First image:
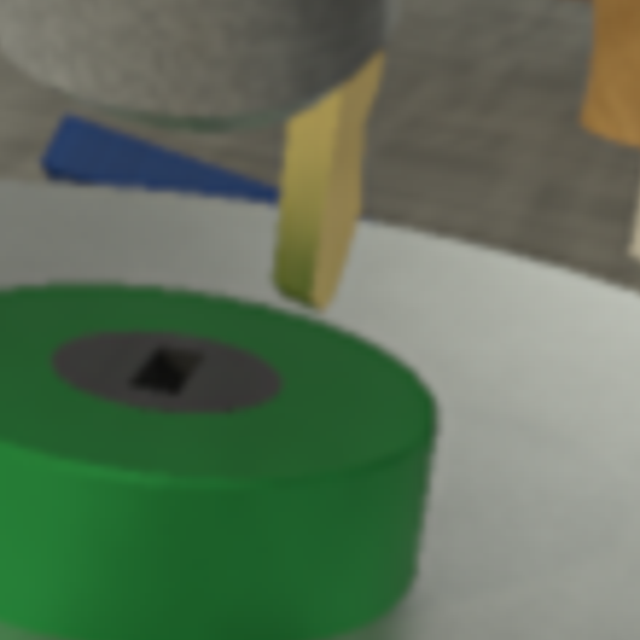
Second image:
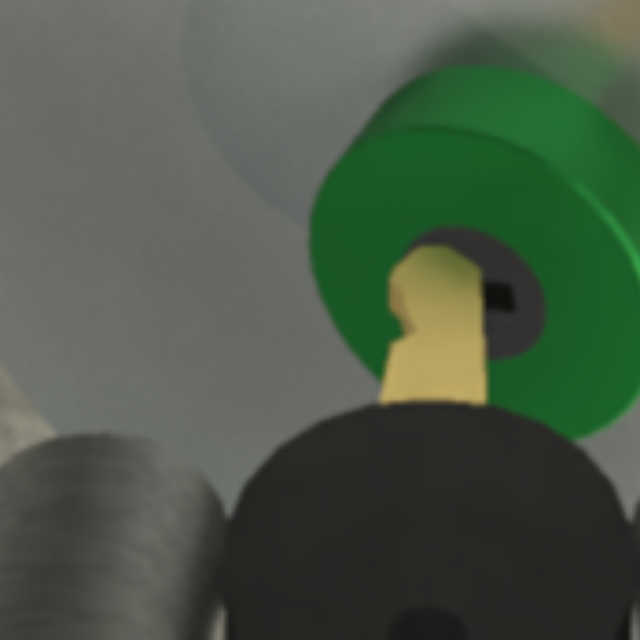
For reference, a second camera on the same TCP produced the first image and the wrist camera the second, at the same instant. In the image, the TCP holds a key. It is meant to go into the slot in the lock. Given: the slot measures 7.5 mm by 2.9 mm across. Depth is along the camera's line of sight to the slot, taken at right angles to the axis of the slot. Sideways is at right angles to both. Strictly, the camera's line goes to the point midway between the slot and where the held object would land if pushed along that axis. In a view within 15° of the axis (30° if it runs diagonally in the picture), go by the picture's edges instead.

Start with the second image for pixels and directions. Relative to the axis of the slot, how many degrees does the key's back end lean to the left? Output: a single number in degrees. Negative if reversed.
-16
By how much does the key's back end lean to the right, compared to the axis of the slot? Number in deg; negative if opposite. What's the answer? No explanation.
16
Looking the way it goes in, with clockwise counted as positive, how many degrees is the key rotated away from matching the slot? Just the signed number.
+10
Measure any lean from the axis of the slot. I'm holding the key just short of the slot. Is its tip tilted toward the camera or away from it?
Away from the camera.
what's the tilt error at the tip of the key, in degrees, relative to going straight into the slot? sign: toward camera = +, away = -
-17°
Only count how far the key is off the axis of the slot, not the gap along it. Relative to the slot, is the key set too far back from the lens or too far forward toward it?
Too far forward toward the lens, 6.5 mm.
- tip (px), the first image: (310, 295)
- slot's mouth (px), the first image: (167, 370)
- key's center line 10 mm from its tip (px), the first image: (331, 141)
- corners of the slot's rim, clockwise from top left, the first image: (158, 345), (207, 354), (178, 396), (125, 387)
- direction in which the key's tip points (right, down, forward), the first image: [-0.17, 0.56, 0.81]
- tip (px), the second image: (433, 260)
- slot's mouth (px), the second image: (472, 293)
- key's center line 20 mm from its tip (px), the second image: (430, 442)
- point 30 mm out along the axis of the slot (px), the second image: (301, 617)
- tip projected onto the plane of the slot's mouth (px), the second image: (460, 214)
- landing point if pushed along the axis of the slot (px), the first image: (299, 396)
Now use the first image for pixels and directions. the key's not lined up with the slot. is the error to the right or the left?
to the right
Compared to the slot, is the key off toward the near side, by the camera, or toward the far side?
Toward the near side, 1.7 mm.
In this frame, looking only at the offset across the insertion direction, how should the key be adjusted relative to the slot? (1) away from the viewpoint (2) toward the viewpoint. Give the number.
1
